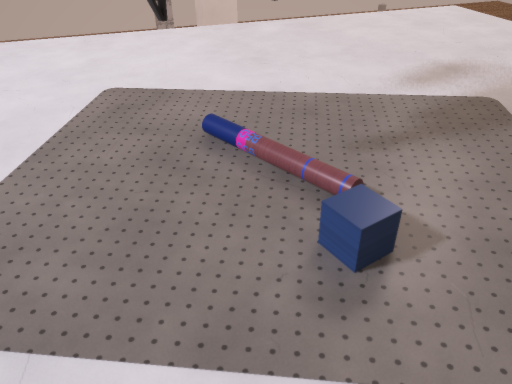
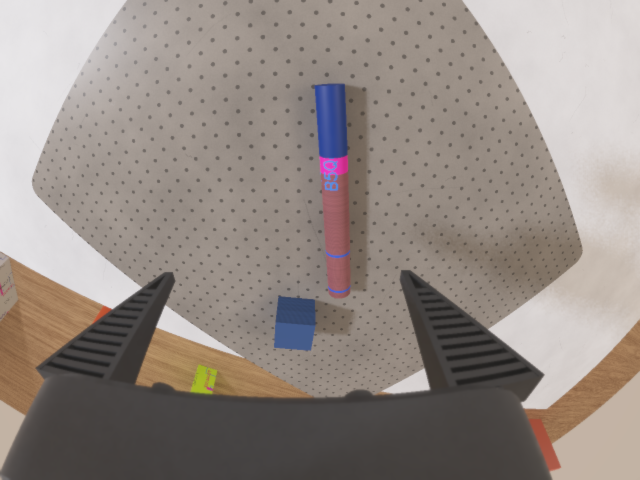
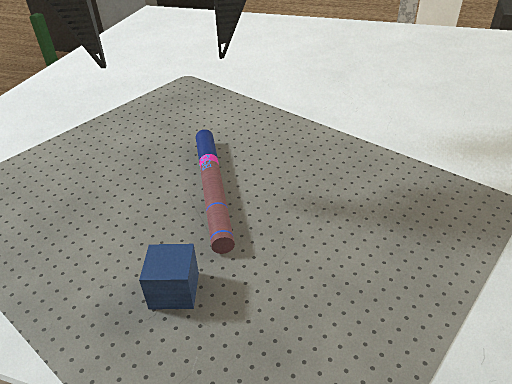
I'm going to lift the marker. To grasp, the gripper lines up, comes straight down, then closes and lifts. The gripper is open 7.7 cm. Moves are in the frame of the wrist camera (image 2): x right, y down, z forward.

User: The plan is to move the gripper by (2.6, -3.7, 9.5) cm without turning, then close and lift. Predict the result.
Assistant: It's held firmly, and lifts cleanly.

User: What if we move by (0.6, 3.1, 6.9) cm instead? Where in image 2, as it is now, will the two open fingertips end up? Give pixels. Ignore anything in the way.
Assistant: (240, 318) and (380, 316)

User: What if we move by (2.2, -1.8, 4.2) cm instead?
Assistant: (258, 229) and (424, 227)

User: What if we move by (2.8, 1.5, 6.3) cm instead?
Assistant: (276, 292) and (421, 289)

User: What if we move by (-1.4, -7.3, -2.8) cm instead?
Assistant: (117, 47) and (366, 22)
